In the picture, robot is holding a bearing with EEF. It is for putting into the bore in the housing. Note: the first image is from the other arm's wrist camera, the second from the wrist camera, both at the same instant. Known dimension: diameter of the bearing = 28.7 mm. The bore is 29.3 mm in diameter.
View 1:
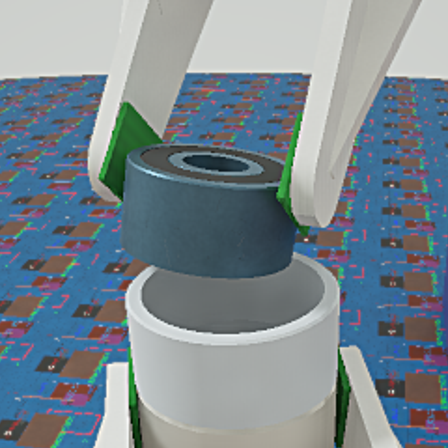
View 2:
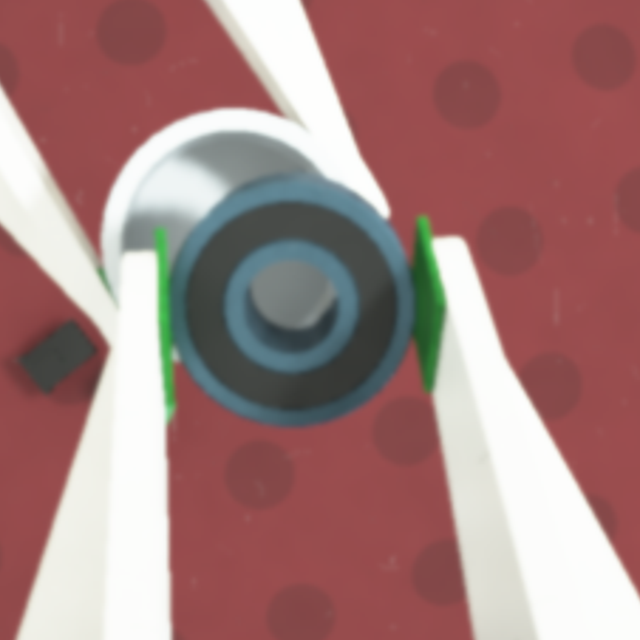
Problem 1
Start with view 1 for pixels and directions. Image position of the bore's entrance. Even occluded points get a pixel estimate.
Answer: [232, 287]
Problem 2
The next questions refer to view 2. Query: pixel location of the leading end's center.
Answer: [294, 286]
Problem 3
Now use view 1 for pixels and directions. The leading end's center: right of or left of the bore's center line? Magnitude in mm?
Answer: 3.9 mm left
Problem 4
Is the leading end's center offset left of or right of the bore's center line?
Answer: Left
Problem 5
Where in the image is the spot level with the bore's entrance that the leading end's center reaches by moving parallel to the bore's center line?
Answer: [207, 266]
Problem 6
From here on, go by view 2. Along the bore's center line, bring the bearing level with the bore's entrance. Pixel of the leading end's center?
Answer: [292, 285]
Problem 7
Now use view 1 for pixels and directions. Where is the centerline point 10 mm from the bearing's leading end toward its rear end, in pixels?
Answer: [213, 188]
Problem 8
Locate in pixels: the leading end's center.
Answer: [206, 246]
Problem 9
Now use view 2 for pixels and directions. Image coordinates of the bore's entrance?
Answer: [234, 242]
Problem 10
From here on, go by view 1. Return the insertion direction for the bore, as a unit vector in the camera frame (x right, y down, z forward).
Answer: [0.05, 0.85, 0.52]
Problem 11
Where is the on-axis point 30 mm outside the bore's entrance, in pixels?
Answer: [223, 102]
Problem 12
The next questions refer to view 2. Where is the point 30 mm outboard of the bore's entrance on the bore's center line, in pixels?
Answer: [242, 235]
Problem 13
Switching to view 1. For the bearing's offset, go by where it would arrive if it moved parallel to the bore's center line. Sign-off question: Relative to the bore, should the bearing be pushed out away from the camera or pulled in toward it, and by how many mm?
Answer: In toward the camera, 8.4 mm
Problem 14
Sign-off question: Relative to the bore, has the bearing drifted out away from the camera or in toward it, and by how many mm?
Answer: Out away from the camera, 8.4 mm
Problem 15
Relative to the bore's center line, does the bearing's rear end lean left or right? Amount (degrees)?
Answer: 10° right
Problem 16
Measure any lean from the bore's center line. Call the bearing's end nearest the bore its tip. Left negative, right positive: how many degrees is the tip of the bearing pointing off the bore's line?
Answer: -10°
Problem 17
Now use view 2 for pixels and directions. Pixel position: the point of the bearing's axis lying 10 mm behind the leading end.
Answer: [292, 300]
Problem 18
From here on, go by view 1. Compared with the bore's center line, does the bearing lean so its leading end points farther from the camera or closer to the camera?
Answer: Closer
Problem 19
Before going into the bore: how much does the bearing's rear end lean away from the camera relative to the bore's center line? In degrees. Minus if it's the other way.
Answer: +5
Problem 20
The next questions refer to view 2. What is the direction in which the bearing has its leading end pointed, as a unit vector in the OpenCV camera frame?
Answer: [0.09, -0.15, 0.98]
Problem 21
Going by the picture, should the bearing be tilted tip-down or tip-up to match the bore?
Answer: tip-down
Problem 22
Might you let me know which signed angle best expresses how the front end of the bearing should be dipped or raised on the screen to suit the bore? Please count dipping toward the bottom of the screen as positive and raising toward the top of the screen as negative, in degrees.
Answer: +9°
